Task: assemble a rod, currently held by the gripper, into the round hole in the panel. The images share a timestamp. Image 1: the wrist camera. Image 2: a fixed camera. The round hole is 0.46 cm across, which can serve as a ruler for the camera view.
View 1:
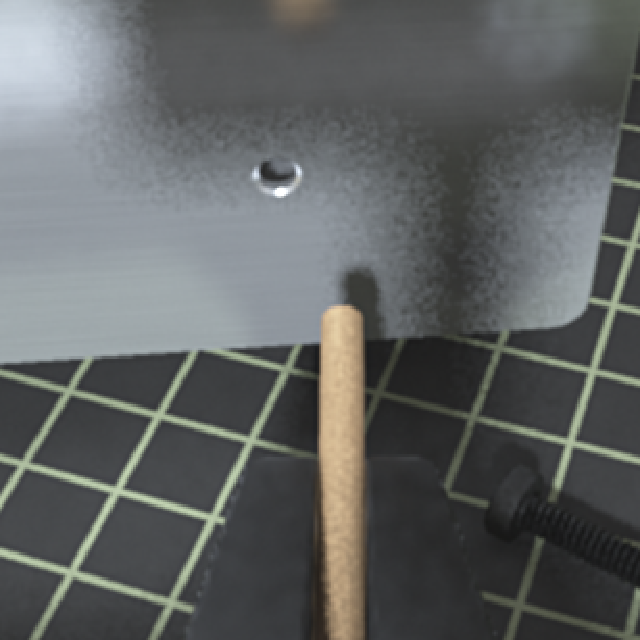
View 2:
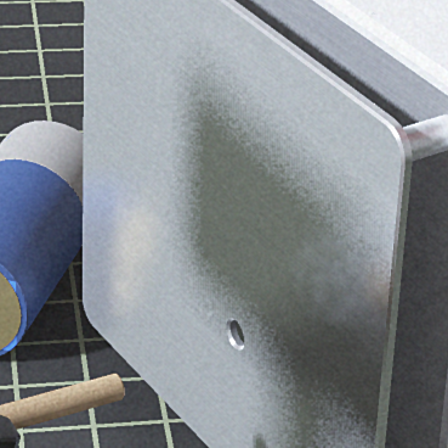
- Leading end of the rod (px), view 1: (342, 318)
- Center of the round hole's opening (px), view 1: (277, 176)
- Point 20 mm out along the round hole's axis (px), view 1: (287, 302)
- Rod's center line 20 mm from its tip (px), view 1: (341, 474)
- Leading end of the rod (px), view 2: (119, 386)
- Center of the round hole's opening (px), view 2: (235, 334)
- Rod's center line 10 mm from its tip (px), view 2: (60, 402)
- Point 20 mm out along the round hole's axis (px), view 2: (130, 370)
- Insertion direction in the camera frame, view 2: [0.82, -0.23, 0.52]
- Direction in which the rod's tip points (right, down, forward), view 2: [0.87, -0.19, 0.46]
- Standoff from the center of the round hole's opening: 25.0 mm
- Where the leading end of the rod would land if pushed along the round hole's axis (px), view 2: (253, 339)
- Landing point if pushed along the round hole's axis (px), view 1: (323, 157)
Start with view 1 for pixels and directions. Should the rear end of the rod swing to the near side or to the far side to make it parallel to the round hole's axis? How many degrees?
0°
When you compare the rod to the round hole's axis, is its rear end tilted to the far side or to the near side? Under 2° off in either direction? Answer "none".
none
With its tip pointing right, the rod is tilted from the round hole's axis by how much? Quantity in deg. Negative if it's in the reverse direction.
5
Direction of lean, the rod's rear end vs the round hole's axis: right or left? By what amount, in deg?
5° left
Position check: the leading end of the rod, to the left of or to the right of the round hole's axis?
Right
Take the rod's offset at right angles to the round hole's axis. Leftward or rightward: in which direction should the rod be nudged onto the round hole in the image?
Leftward
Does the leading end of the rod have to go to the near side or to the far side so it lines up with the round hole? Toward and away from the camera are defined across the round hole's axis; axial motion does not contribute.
Far side
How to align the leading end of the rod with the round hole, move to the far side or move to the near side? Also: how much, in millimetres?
2.1 mm to the far side
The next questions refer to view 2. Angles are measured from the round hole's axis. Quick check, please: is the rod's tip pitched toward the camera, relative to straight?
Yes
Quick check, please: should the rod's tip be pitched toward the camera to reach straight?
No
